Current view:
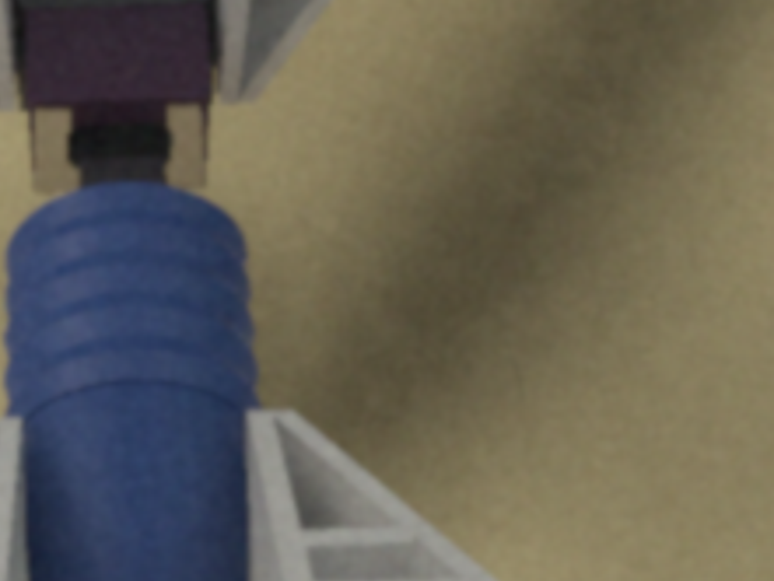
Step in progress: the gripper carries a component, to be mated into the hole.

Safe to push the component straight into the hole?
Yes. It's lined up and straight, so slide it straight in.
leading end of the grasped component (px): (122, 172)
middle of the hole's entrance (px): (119, 147)
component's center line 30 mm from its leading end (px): (134, 456)
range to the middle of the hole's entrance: 14.3 cm
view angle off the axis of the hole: 46°
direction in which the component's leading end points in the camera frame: [-0.03, -0.87, 0.48]
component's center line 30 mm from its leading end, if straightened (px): (133, 455)
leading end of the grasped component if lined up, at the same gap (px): (120, 171)
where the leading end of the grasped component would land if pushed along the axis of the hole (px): (121, 148)
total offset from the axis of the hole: 0.2 mm
